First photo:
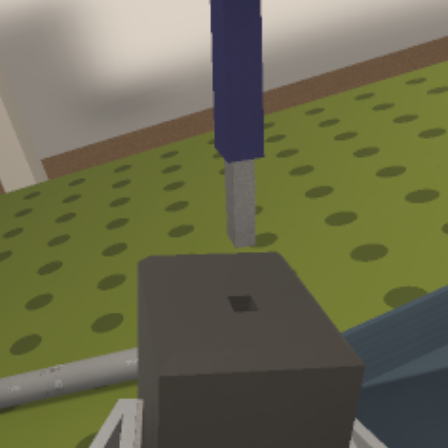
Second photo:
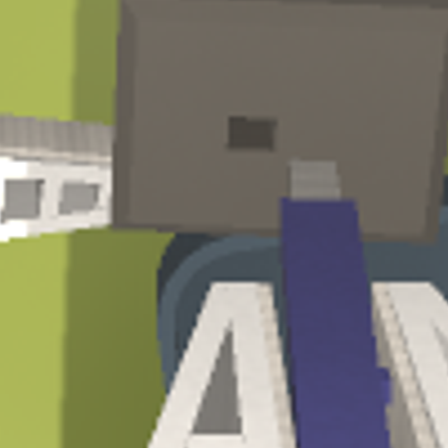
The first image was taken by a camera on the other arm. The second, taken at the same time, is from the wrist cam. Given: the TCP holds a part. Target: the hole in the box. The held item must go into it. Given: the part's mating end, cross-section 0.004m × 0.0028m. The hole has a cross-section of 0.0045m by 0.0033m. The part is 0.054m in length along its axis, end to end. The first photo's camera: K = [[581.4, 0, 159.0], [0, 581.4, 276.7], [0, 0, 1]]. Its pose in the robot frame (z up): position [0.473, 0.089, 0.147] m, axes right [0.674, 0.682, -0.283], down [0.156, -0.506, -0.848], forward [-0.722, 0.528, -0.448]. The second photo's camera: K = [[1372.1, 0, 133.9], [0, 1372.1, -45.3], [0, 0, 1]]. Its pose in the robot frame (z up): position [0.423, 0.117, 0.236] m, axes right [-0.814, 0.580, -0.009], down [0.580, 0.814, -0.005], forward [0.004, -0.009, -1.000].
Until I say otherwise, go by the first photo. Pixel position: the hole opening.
(242, 303)
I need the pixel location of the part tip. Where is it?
(241, 240)
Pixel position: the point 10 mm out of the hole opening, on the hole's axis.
(248, 233)
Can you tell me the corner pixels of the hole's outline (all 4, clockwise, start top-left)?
(226, 296), (250, 295), (259, 311), (234, 312)
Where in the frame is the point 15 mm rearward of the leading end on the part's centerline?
(238, 132)
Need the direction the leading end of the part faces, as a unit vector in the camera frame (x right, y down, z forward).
[0.10, 0.85, 0.51]
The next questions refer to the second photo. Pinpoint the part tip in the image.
(312, 174)
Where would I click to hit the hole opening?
(252, 134)
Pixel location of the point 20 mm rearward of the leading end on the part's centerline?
(321, 262)
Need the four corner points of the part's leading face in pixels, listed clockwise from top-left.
(289, 159), (334, 159), (334, 189), (289, 189)
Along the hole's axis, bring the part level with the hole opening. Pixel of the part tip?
(303, 140)
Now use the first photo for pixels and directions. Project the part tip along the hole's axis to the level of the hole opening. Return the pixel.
(237, 287)
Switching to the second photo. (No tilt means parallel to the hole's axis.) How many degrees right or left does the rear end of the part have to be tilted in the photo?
3° right.
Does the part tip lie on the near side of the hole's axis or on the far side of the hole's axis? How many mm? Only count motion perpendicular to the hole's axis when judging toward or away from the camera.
1.7 mm to the far side
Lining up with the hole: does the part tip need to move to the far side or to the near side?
near side
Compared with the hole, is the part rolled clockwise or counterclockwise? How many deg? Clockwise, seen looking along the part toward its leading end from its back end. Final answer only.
4° counterclockwise
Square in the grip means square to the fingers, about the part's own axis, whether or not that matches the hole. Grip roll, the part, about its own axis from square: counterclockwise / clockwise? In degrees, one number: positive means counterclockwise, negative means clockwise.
0
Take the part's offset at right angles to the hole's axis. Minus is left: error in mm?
4.6 mm
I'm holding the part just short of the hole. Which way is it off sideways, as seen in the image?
Right.
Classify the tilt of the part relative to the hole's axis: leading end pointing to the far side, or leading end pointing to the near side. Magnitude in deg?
8° to the far side
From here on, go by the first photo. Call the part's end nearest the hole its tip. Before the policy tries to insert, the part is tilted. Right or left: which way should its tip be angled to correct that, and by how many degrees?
Left, 5 degrees
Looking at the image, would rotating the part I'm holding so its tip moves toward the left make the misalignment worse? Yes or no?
No
